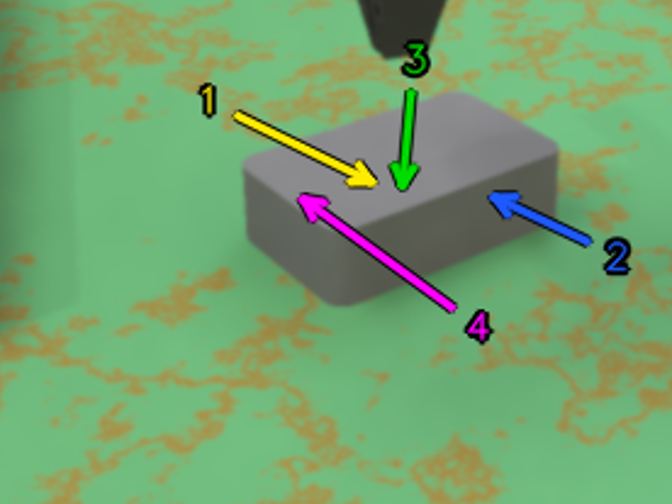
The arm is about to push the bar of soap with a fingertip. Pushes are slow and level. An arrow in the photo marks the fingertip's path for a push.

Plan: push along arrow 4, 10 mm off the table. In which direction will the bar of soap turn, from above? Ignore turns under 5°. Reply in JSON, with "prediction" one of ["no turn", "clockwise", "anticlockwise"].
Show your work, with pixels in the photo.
The push goes from (452, 307) to (303, 199).
In the photo, it goes mostly left.
The center of mass is at (403, 190).
The push's line passes below the center of mass.
Pushing left, below the center of mass, turns it clockwise.
Answer: {"prediction": "clockwise"}
